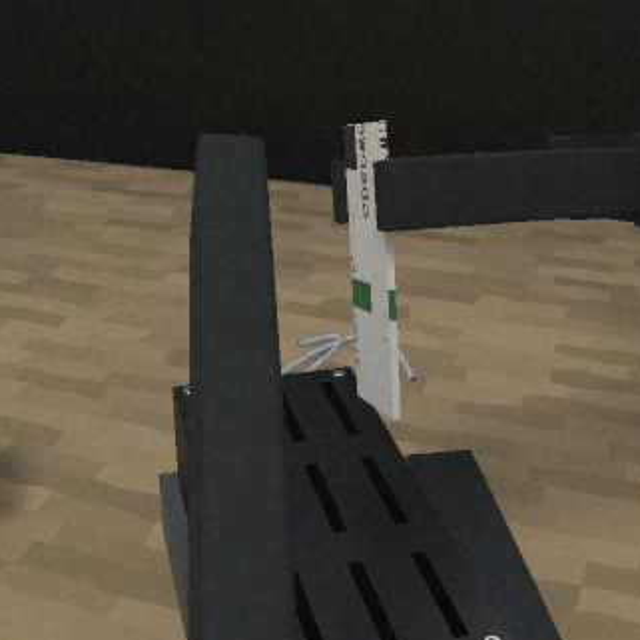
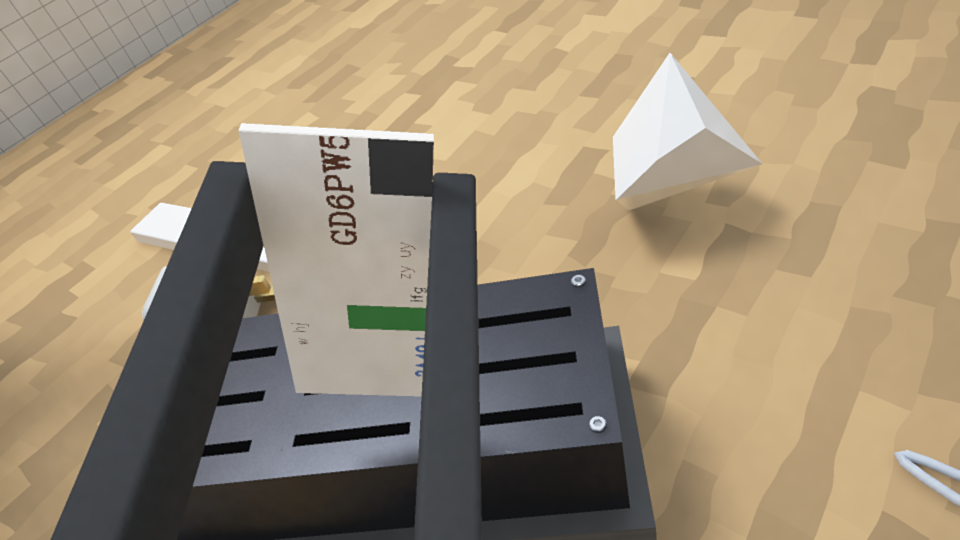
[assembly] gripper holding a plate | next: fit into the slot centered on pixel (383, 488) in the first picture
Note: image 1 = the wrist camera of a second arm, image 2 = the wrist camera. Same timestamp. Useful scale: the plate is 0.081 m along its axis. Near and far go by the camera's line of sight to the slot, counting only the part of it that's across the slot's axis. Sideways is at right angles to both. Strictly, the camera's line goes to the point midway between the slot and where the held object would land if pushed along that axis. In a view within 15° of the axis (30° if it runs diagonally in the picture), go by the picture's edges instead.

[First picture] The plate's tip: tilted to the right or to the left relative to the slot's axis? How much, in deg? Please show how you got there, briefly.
Tip at [378, 407]
50 mm back along its center line: [370, 234]
If it were straight, that would be at [383, 245]
The difference has a component of 13.7 px to the left
At about 3.61 px/mm, that's 13.7 / 3.61 = 3.8 mm
Its back end leans asin(3.8 / 50) = 4° that way, so its tip points to the right
So: 4 degrees right
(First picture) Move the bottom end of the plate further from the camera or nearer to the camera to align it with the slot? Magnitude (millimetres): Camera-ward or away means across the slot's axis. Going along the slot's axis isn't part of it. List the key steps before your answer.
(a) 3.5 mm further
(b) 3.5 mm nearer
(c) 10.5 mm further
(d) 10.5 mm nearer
The first picture: tip at [378, 407], slot at [383, 488]
The second picture: tip at [361, 391], slot at [350, 434]
Let g be the gap along the axis, d the offset away from the first picture's camera, and s the offset to the right in the first picture
s ≈ -2.5 mm
In the first picture it looks 23.4 mm out along the axis: 0.83 g + 0.56 d = 23.4
In the second picture it looks 7.5 mm out along the axis: 0.62 g - 0.64 d - 0.46 s = 7.5
Solving: g = 21.1 mm, d = 10.5 mm
So: d
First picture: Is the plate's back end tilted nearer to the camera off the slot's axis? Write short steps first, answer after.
If it were straight, the plate would be seen about 60° from end-on
It's seen about 76° from end-on
Its back end leans 76 - 60 = 16° further from the camera, so its tip points nearer to the camera
So: No
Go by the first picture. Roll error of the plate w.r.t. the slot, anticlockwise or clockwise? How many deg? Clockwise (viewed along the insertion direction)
1 degree anticlockwise
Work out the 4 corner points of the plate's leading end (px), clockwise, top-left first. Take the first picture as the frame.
[357, 395], [364, 395], [400, 419], [393, 420]
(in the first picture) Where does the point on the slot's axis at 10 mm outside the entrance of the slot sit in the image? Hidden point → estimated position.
[384, 459]
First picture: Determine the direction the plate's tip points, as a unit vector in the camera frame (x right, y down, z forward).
[0.07, 0.99, 0.12]
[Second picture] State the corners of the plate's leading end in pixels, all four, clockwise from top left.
[297, 386], [425, 390], [425, 397], [296, 393]
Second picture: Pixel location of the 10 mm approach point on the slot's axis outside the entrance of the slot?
[338, 415]
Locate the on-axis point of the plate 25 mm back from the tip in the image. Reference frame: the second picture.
[356, 332]
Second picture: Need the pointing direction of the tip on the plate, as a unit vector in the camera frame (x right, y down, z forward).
[-0.08, 0.69, 0.72]
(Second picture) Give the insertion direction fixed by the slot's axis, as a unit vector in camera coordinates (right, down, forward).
[0.21, 0.69, 0.70]
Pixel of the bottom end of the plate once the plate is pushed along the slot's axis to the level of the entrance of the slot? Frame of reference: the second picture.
[386, 433]
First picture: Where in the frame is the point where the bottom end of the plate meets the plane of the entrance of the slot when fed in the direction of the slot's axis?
[375, 468]
